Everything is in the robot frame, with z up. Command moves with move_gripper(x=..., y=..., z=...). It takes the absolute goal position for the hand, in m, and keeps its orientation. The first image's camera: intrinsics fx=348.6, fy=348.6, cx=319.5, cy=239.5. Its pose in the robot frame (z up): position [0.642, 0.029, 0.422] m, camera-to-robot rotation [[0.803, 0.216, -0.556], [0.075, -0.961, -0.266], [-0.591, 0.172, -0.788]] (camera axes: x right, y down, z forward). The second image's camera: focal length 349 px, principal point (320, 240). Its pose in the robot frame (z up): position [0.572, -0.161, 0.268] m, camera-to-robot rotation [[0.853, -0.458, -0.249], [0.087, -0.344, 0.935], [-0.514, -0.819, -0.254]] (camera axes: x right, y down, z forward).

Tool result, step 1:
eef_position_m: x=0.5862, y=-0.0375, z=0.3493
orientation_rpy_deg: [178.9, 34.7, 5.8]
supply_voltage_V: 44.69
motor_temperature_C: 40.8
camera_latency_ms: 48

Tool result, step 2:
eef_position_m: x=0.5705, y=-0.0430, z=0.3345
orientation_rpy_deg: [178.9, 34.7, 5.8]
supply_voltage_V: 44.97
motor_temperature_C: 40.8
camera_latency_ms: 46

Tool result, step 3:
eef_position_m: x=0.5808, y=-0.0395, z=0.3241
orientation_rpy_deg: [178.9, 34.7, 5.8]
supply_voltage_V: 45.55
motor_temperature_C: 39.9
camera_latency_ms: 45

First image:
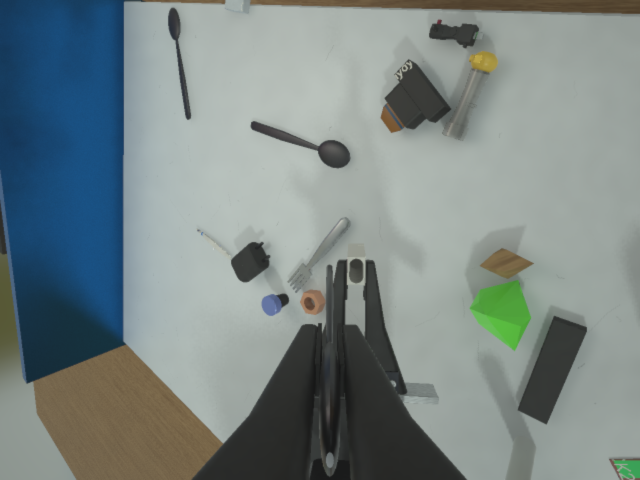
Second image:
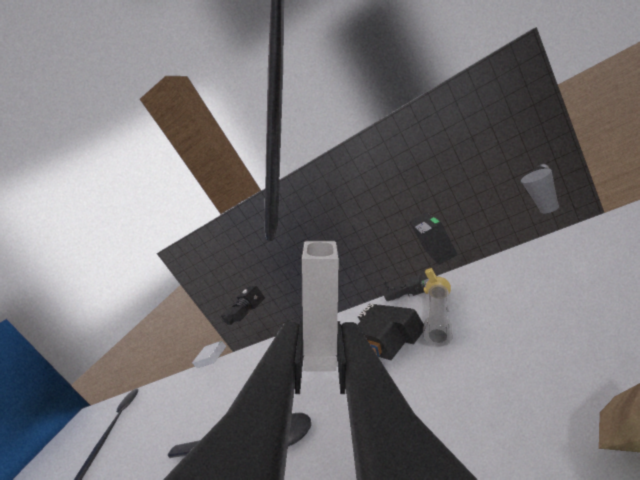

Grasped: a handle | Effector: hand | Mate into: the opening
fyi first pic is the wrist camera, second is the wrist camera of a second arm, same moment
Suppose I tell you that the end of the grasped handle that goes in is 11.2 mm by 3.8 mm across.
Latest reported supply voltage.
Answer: 45.55 V
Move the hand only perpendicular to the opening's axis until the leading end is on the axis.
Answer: move_gripper(x=0.5954, y=-0.0385, z=0.3154)
